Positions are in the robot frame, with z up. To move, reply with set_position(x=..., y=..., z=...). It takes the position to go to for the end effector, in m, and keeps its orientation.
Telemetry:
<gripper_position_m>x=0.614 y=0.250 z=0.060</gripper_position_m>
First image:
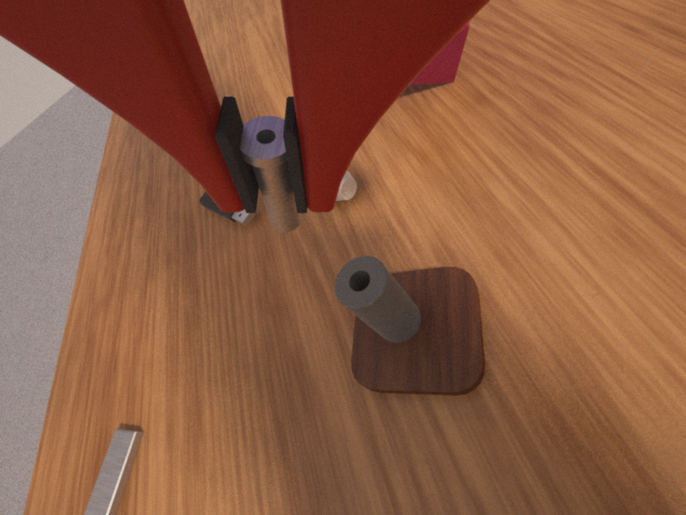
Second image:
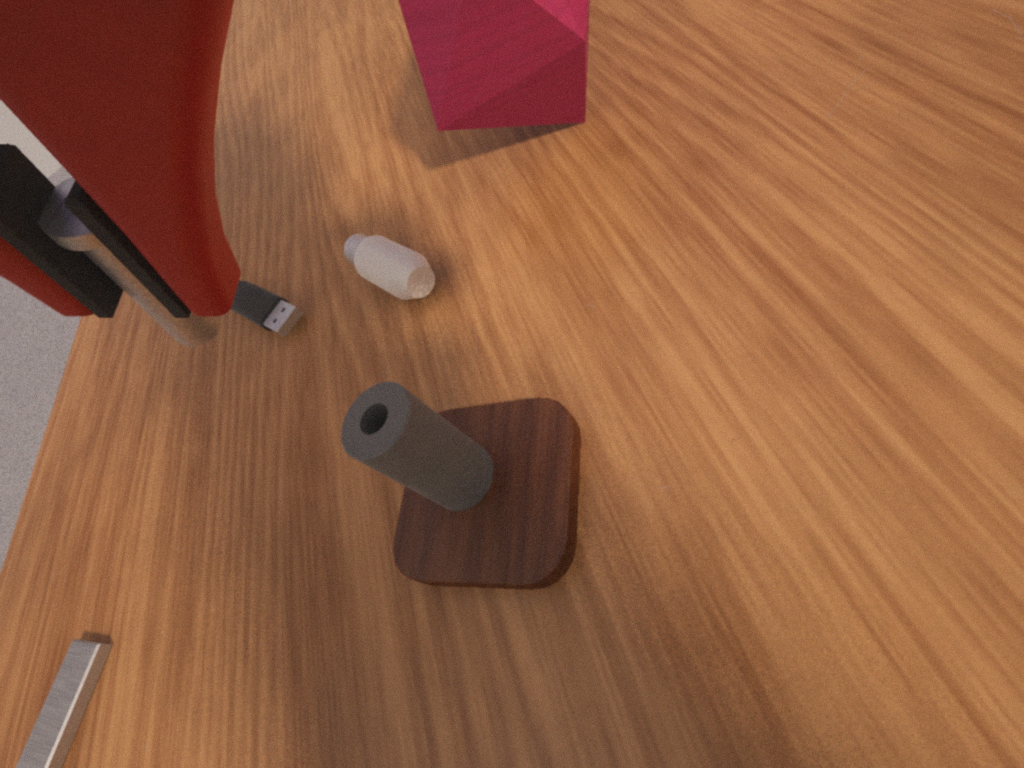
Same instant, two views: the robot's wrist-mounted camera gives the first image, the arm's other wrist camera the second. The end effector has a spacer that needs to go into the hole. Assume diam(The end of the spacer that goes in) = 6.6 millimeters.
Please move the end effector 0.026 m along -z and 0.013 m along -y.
set_position(x=0.614, y=0.237, z=0.034)
